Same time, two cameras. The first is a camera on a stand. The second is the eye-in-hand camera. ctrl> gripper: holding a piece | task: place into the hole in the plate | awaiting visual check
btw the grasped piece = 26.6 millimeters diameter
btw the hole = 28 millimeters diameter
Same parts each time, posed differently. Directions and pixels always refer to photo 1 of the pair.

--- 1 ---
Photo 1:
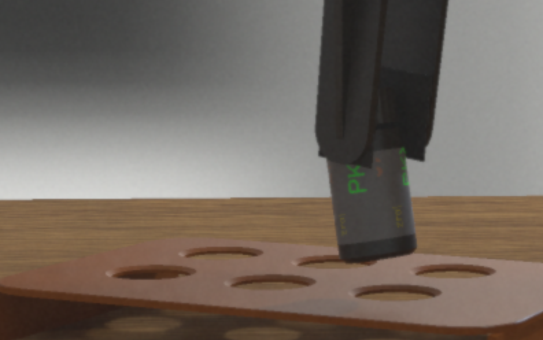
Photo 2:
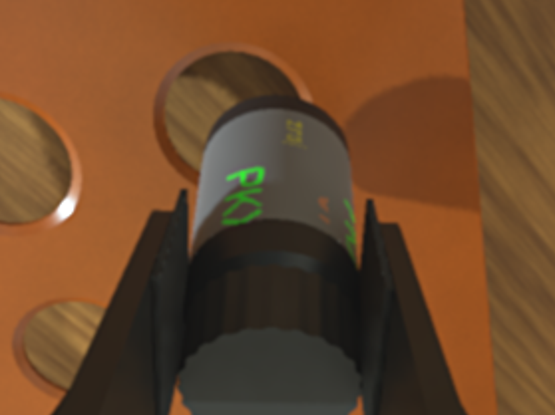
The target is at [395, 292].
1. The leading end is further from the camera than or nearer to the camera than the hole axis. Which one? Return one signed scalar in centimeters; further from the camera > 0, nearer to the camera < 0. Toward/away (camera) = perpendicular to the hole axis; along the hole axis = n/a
-0.65
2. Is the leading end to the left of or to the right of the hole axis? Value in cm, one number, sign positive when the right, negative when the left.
-0.56

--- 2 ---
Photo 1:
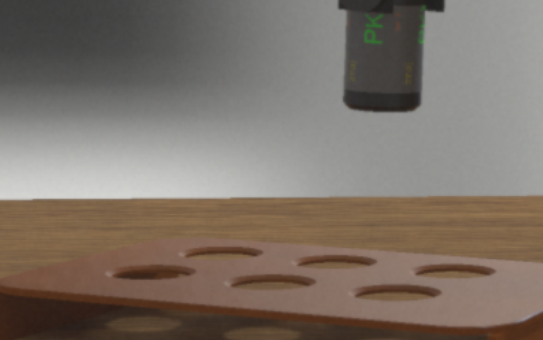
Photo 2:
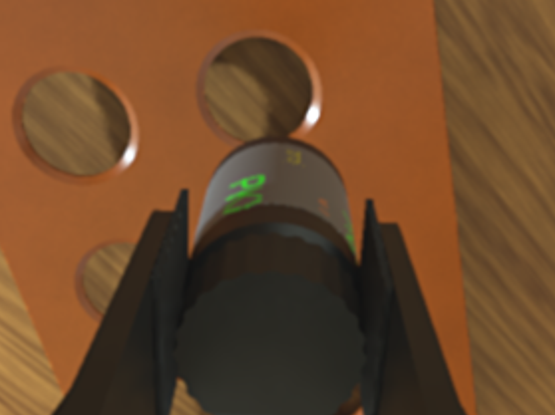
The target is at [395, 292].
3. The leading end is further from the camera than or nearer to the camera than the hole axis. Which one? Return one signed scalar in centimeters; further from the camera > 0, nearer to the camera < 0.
-0.30
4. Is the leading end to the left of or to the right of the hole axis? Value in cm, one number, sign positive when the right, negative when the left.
-0.56

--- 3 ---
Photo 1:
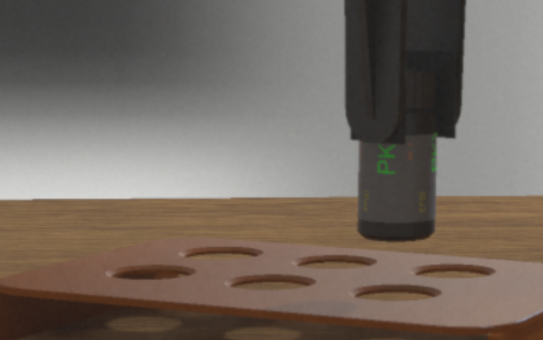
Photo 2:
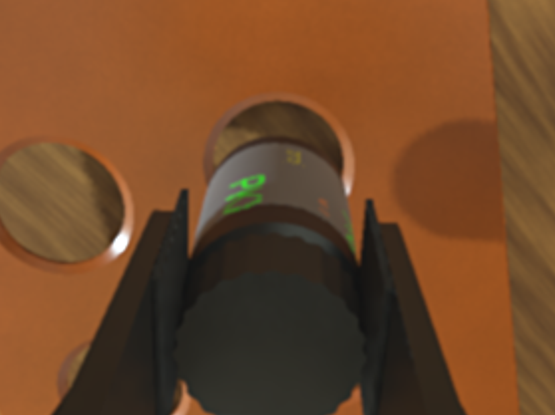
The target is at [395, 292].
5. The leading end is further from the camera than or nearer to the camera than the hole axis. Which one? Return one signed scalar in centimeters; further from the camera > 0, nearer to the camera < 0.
0.00
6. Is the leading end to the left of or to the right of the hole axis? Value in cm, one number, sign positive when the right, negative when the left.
0.00

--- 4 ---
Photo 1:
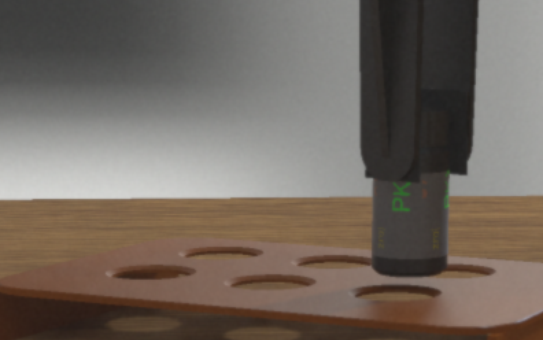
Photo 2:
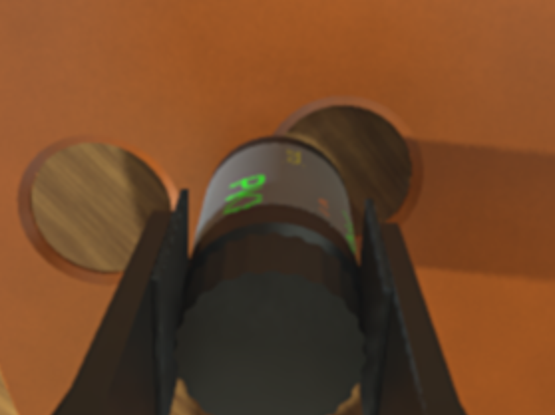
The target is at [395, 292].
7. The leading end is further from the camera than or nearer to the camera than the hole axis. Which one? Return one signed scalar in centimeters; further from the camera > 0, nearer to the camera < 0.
1.21
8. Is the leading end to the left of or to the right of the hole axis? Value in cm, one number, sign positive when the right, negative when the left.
0.47

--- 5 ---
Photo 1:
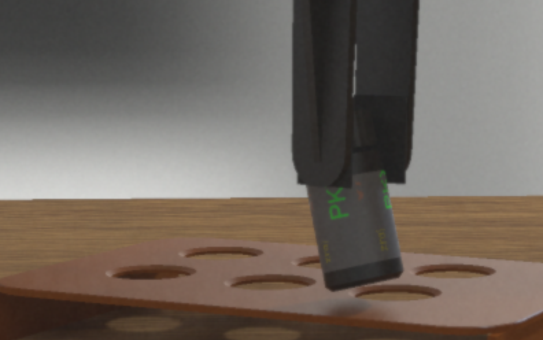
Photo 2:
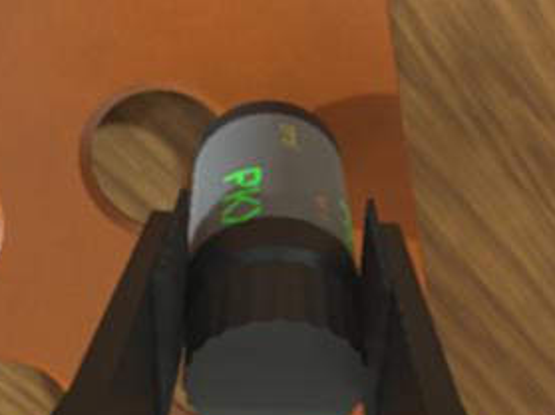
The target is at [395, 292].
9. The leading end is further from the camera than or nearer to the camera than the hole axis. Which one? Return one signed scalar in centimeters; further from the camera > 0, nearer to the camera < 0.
-1.74
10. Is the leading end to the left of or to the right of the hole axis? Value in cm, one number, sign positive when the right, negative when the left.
-0.99

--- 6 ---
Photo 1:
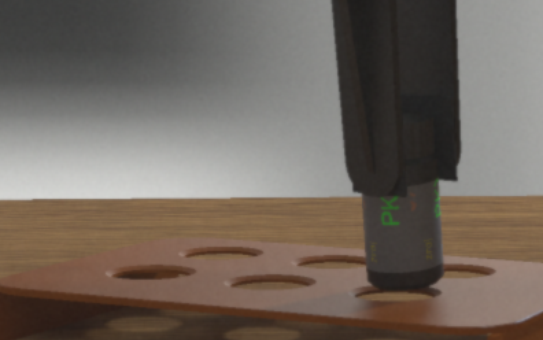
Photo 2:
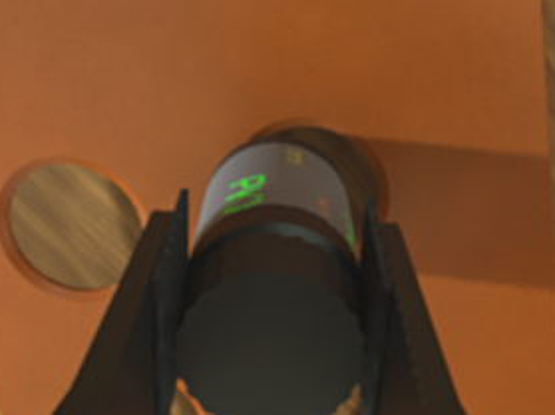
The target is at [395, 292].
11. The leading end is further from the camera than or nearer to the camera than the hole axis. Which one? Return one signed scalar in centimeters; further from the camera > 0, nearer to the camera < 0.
0.42
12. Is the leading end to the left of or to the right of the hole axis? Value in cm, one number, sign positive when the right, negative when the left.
0.36
